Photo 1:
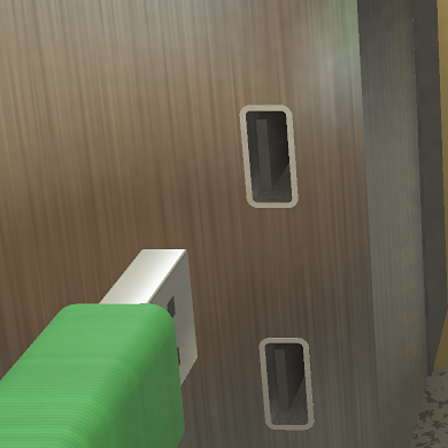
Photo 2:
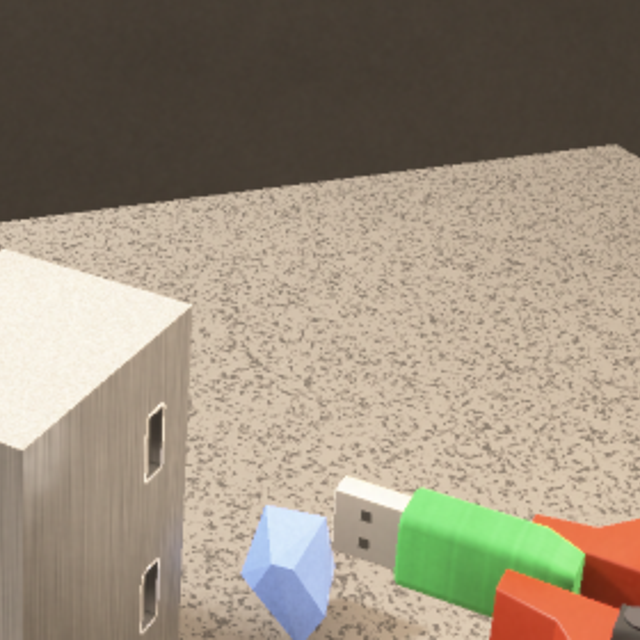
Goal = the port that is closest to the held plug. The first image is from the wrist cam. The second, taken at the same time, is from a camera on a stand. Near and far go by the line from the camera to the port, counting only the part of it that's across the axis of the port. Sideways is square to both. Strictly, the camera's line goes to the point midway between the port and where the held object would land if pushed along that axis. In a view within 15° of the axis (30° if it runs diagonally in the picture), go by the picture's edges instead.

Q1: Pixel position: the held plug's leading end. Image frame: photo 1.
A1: (170, 303)
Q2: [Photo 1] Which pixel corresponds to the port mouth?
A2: (269, 157)
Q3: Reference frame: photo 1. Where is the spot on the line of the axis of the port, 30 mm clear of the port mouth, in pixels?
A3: (187, 270)
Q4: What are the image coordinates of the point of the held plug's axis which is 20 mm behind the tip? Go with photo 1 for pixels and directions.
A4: (85, 429)
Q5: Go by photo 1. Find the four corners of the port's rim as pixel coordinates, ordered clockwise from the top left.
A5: (245, 110), (285, 110), (292, 202), (252, 202)
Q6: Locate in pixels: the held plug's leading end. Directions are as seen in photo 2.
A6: (337, 511)
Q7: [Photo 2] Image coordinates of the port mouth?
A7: (154, 442)
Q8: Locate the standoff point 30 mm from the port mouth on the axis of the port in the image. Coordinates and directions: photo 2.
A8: (309, 497)
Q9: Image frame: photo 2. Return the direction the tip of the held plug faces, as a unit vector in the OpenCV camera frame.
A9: [-0.89, -0.18, 0.43]
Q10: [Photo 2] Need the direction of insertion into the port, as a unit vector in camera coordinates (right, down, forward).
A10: [-0.88, -0.19, 0.44]
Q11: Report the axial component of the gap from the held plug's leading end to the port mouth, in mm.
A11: 35 mm
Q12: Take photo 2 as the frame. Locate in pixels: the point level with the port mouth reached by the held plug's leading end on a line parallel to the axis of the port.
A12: (154, 447)
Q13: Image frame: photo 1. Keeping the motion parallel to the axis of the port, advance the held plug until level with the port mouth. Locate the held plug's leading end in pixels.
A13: (269, 163)
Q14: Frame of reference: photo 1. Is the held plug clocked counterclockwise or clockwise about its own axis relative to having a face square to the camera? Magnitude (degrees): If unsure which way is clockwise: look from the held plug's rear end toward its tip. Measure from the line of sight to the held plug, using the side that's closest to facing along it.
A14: Counterclockwise, 35°
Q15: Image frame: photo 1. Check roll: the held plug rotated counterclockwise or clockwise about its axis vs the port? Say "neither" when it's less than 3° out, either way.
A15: neither
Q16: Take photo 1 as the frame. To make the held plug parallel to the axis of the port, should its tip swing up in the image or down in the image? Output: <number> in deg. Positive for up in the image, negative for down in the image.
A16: 0
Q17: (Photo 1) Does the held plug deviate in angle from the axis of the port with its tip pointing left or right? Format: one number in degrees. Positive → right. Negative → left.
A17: -1
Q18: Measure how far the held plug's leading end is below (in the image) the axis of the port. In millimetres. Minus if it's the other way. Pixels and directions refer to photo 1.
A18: 1
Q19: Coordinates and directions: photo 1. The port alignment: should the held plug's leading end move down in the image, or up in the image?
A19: Up
